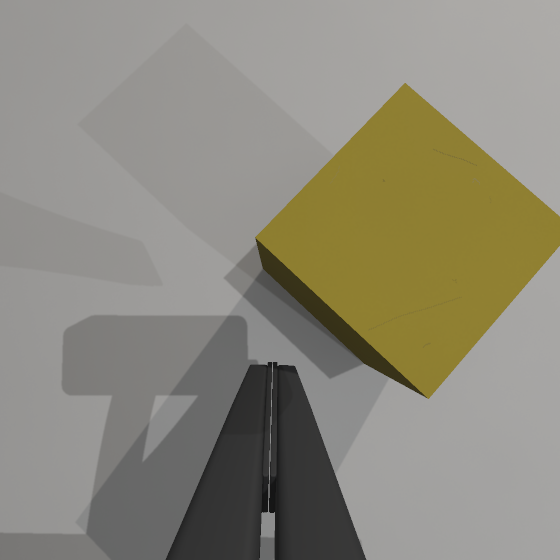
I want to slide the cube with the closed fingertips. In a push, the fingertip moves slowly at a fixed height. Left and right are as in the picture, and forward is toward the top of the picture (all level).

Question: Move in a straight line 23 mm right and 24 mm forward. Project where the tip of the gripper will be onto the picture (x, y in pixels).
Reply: (349, 294)

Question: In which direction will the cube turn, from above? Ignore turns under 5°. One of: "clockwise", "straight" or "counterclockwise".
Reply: straight

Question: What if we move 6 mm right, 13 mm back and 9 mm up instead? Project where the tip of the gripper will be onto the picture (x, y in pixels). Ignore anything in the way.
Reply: (294, 438)

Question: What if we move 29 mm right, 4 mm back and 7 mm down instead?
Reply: (364, 385)

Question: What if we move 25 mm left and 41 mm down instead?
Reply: (210, 359)

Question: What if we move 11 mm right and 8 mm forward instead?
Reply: (308, 351)

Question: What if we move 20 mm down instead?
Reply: (272, 367)
